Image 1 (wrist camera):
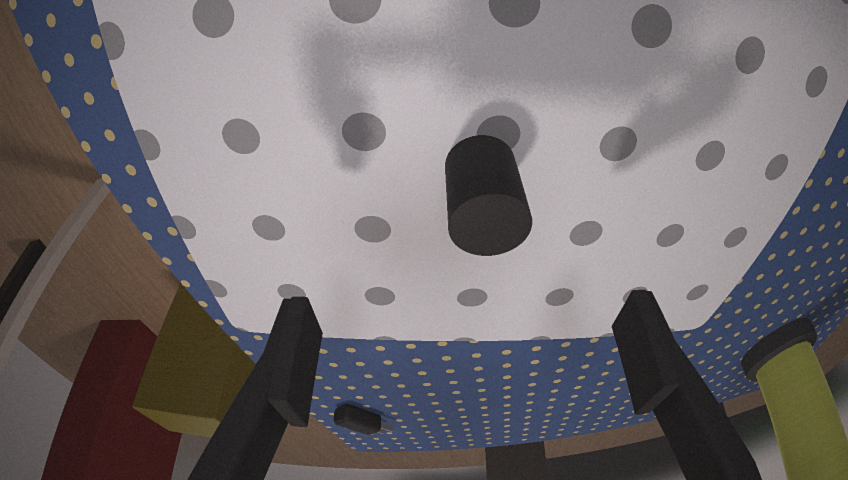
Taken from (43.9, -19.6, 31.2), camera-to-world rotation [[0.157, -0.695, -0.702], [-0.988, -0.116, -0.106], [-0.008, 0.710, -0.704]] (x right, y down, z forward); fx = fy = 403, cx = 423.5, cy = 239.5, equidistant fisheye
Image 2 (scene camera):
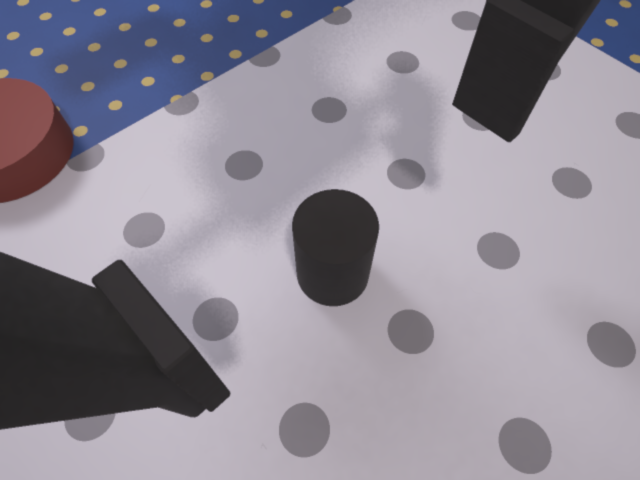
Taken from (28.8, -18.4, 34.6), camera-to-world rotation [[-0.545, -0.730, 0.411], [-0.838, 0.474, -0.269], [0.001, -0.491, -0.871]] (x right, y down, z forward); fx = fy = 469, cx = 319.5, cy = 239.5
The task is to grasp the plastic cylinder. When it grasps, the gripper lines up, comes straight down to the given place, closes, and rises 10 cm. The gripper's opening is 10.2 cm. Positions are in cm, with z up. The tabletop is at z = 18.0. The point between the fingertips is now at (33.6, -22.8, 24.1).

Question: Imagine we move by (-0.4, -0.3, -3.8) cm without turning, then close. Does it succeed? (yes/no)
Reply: no
